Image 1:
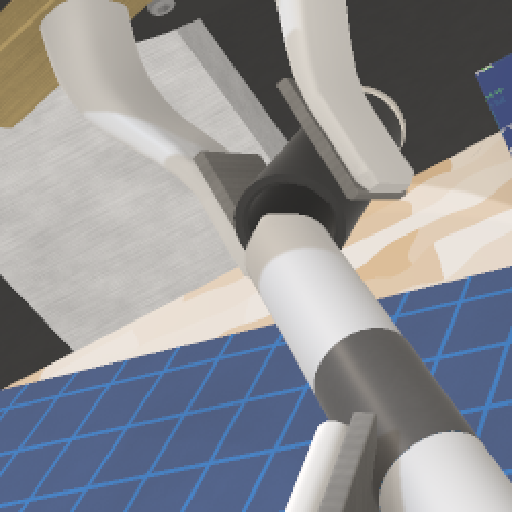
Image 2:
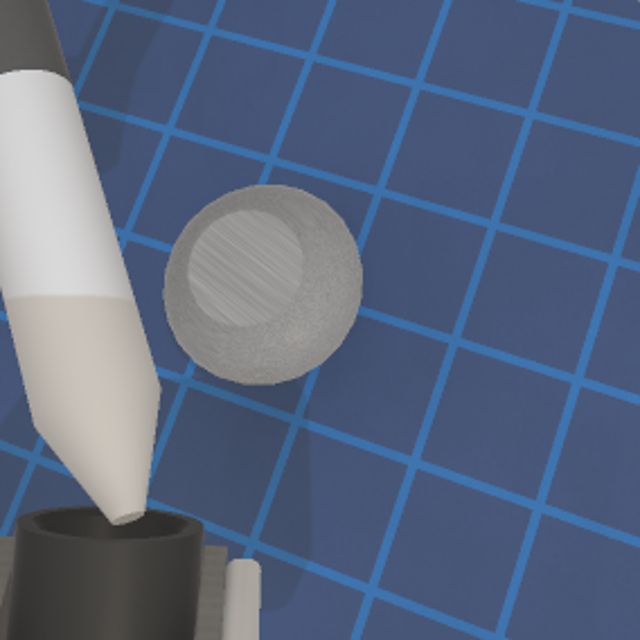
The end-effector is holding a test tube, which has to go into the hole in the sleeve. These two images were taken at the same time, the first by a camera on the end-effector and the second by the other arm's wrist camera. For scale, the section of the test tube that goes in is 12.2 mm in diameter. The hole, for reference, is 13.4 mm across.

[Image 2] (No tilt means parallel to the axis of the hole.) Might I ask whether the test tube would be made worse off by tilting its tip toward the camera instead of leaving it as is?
Yes
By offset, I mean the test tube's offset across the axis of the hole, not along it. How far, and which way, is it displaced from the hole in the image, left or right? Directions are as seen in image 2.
1.5 mm right
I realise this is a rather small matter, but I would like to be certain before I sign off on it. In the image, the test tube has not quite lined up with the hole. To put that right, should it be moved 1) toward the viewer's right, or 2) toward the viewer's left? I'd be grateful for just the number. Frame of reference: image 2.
2
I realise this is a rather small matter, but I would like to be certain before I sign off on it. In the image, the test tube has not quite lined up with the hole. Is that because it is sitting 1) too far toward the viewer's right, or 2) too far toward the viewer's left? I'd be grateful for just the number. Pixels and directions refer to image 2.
1
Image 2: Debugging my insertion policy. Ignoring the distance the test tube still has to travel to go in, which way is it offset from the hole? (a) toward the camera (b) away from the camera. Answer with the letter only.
a
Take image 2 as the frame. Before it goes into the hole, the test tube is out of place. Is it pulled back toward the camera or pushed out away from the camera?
Pulled back
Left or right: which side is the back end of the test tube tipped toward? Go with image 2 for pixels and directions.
Left
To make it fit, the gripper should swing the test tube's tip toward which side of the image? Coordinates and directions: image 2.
Left
